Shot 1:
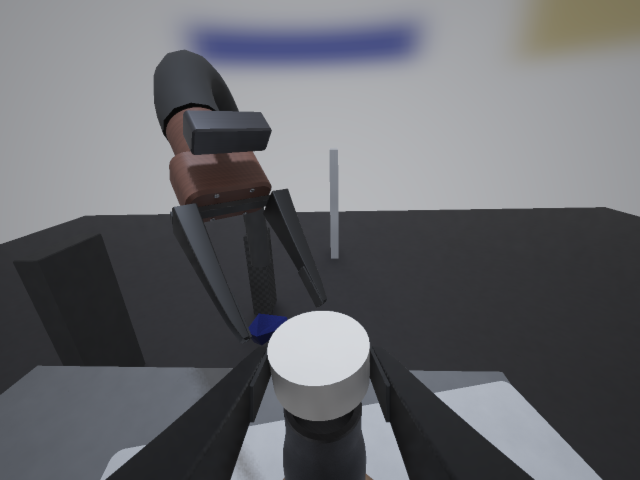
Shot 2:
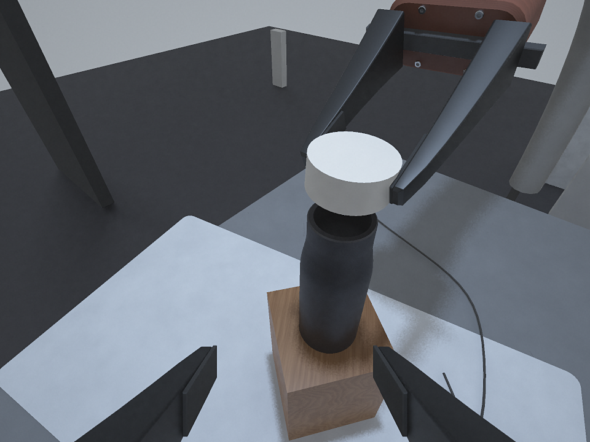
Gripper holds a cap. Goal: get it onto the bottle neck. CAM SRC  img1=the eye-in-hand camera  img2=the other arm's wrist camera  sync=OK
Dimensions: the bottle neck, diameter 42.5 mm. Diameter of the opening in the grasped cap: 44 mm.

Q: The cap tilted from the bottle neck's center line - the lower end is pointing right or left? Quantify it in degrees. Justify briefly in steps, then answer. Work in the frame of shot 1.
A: Lower end at (321, 374)
20 mm back along its center line: (318, 343)
If it were straight, that would be at (320, 343)
The difference has a component of 1.8 px left
At about 2.07 px/mm, that's 1.8 / 2.07 = 0.9 mm
Its top leans asin(0.9 / 20) = 3° that way, so its lower end points right
So: 3° right
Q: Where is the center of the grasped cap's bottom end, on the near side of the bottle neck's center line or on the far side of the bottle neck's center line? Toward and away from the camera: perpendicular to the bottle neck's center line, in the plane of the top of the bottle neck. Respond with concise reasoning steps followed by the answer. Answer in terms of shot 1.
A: Shot 1: lower end at (321, 374), bottle neck at (322, 401)
Shot 2: lower end at (347, 186), bottle neck at (342, 216)
Let g be the gap along the axis, d the offset away from shot 1's camera, and s the offset to the right in shot 1
s ≈ -0.2 mm
In shot 1 it looks 11.8 mm out along the axis: 0.62 g + 0.79 d = 11.8
In shot 2 it looks 16.9 mm out along the axis: 0.76 g - 0.59 d + 0.28 s = 16.9
Solving: g = 21.1 mm, d = -1.6 mm
So: near side
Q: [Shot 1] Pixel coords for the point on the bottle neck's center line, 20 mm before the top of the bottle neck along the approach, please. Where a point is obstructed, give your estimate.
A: (321, 373)
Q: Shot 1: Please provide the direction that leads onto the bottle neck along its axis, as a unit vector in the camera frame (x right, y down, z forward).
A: [0.03, 0.93, 0.37]
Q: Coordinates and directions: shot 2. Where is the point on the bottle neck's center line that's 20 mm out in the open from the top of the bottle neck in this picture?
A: (346, 189)
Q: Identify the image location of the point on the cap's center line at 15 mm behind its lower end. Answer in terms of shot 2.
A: (352, 164)
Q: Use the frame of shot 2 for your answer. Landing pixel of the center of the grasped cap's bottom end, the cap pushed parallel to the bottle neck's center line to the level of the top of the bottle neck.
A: (343, 215)
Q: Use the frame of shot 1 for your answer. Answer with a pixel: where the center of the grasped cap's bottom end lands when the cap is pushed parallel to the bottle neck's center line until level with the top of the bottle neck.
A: (322, 403)
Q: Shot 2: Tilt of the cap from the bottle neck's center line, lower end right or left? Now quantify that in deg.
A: 2° left
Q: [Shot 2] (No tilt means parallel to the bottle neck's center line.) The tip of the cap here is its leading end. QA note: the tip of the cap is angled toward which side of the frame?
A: Left
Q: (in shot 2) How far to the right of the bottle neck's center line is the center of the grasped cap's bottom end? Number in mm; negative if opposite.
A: +0.8
